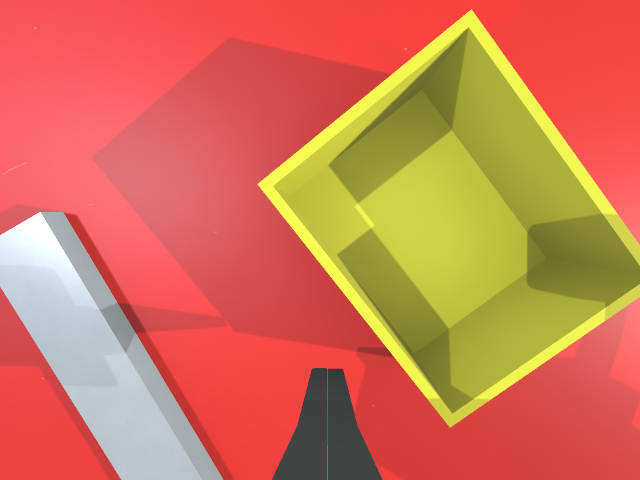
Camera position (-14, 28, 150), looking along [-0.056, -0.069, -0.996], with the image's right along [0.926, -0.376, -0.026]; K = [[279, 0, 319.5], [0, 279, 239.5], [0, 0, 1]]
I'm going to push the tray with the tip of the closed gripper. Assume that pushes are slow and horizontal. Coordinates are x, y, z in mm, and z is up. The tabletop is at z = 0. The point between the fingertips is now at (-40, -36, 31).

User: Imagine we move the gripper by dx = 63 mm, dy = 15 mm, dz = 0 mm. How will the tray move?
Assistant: It slides, and turns counterclockwise by about 25° (seen from above).
